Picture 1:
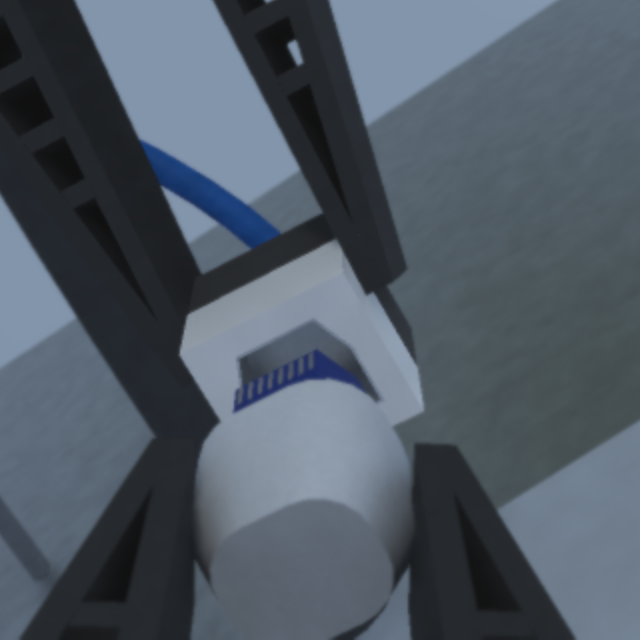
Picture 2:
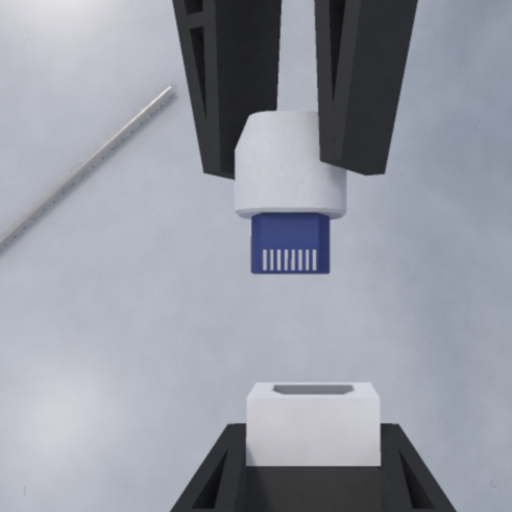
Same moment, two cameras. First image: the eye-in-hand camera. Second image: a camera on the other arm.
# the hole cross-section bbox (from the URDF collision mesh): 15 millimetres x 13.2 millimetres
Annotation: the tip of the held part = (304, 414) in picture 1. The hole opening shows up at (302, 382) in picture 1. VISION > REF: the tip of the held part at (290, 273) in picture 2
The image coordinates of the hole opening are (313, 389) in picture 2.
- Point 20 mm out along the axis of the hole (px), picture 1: (300, 470)
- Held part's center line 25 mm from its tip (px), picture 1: (302, 554)
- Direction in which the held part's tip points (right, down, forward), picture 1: [0.02, -0.24, 0.97]
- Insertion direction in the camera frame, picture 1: [0.02, -0.24, 0.97]
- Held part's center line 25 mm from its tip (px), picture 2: (291, 136)
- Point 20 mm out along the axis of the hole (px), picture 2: (313, 282)
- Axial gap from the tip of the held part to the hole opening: 21 mm
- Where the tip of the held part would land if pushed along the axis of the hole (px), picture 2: (290, 394)
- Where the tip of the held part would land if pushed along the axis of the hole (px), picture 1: (305, 326)

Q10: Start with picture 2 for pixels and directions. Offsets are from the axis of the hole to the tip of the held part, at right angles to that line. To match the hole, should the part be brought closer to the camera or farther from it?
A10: Farther

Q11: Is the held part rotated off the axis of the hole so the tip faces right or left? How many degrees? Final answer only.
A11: 0°
